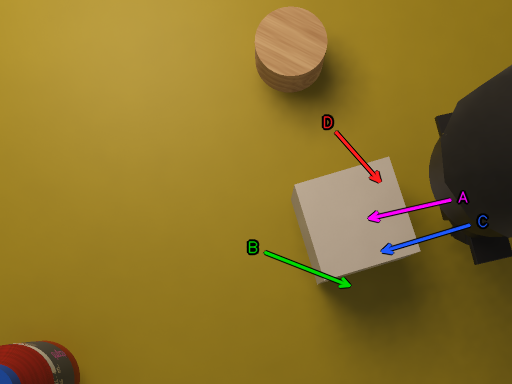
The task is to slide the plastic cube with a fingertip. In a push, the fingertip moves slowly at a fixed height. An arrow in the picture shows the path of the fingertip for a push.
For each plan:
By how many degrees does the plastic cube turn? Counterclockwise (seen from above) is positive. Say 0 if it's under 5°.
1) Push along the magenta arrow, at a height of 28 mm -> 0
